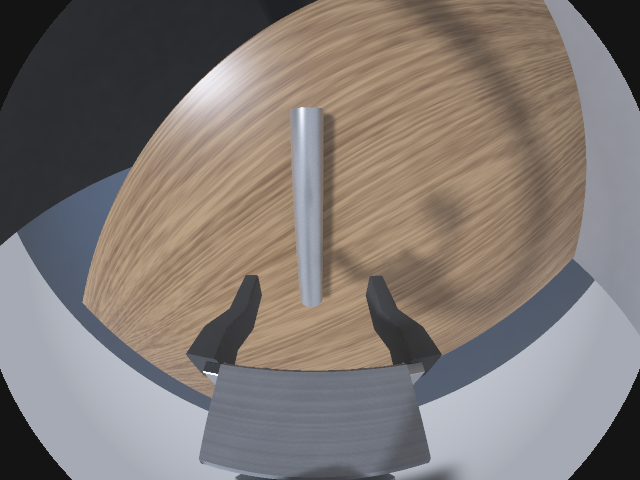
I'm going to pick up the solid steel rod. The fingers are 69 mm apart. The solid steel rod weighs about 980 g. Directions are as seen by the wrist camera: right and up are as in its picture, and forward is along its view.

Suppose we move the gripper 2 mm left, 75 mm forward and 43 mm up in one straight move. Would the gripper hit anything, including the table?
No

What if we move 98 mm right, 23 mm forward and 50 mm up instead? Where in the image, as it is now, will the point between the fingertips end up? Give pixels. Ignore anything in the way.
[435, 215]

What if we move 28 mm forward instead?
[314, 279]

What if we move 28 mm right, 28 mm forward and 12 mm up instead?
[351, 263]

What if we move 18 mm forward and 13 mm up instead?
[314, 263]

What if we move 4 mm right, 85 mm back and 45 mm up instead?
[322, 175]

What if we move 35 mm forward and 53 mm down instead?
[314, 338]

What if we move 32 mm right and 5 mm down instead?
[363, 294]

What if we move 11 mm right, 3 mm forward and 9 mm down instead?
[330, 299]
